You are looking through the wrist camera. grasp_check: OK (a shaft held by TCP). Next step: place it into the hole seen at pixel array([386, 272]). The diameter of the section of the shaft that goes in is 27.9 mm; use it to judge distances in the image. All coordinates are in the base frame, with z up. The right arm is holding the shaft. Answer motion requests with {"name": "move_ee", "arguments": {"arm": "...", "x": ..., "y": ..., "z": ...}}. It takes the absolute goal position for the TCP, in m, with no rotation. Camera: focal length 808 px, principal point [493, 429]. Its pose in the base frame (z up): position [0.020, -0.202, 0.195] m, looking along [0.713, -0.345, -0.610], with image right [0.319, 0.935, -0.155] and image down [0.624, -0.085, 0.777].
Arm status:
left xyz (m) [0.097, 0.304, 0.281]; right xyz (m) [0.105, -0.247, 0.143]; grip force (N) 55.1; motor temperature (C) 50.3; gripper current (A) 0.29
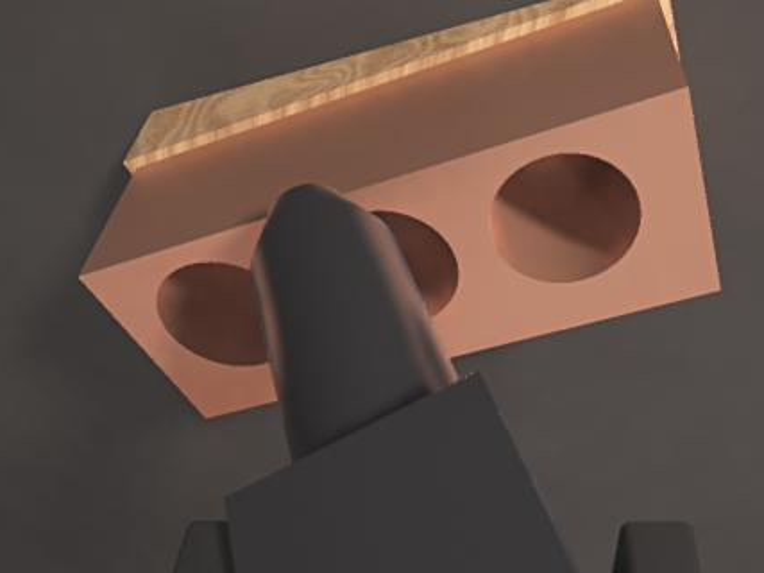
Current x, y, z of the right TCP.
[0.105, -0.247, 0.143]
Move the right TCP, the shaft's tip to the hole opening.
{"name": "move_ee", "arguments": {"arm": "right", "x": 0.128, "y": -0.244, "z": 0.132}}
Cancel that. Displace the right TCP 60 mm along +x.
{"name": "move_ee", "arguments": {"arm": "right", "x": 0.165, "y": -0.247, "z": 0.143}}
